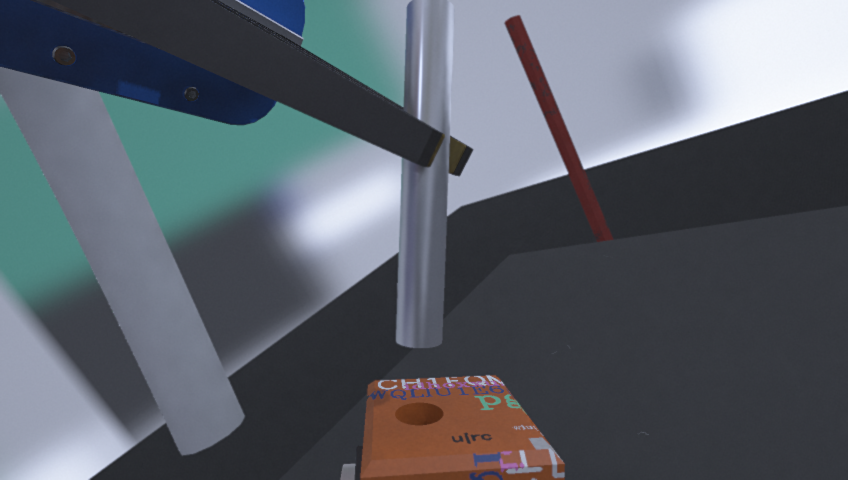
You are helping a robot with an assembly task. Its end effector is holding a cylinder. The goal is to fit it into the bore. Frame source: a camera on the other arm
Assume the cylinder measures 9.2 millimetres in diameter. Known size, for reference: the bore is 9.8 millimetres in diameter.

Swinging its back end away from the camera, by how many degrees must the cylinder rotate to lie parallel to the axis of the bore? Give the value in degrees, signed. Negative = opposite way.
0.7

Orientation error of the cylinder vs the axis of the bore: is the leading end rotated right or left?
Left

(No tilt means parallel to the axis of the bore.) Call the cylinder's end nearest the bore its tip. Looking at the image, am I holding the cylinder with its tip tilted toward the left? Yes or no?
Yes
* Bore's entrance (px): (419, 413)
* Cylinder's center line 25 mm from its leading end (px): (423, 214)
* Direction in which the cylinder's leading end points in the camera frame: [-0.04, 1.00, 0.05]
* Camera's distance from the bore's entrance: 8.8 cm
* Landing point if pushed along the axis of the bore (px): (419, 413)
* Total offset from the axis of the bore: 0 mm
